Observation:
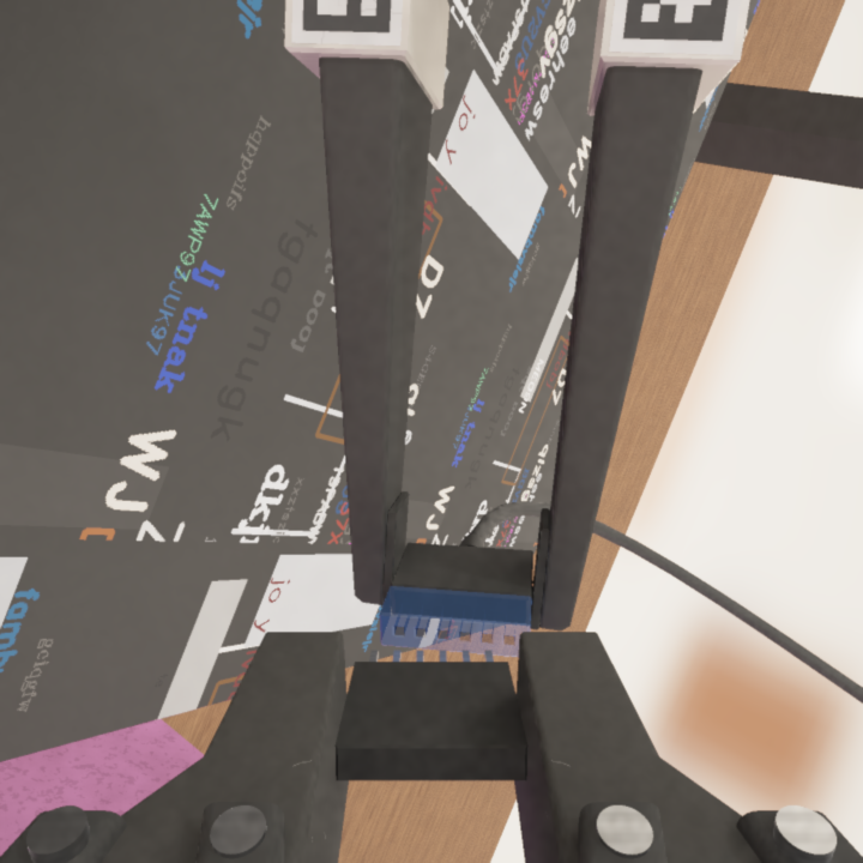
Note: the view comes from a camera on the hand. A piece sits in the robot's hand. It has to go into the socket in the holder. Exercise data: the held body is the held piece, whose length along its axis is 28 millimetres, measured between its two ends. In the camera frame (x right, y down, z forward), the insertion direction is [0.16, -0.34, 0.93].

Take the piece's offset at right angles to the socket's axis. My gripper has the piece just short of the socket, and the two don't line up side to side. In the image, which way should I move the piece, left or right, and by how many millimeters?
Right, 3 mm
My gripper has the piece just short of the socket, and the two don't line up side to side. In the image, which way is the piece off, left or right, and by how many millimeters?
Left, 3 mm
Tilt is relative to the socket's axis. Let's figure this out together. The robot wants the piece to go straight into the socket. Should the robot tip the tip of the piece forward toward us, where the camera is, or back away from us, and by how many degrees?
Forward toward us, 14 degrees.
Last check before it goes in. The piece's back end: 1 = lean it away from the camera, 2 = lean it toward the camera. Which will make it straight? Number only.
1
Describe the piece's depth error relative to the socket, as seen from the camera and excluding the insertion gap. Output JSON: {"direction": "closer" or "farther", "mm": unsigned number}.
{"direction": "farther", "mm": 1}
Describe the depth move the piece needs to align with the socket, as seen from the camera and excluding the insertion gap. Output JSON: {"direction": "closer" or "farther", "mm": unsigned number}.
{"direction": "closer", "mm": 1}
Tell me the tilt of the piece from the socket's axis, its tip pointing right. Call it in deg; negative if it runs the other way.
-7
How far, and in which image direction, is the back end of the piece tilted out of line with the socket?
7° to the right
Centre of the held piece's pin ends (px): (431, 653)
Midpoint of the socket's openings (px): (453, 636)
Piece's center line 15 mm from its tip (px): (431, 704)
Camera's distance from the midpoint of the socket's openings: 11.5 cm
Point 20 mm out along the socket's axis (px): (433, 729)
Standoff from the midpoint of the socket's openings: 4 mm
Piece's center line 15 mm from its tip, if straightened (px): (413, 724)
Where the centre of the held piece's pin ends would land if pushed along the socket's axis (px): (435, 639)
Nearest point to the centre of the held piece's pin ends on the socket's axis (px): (450, 650)
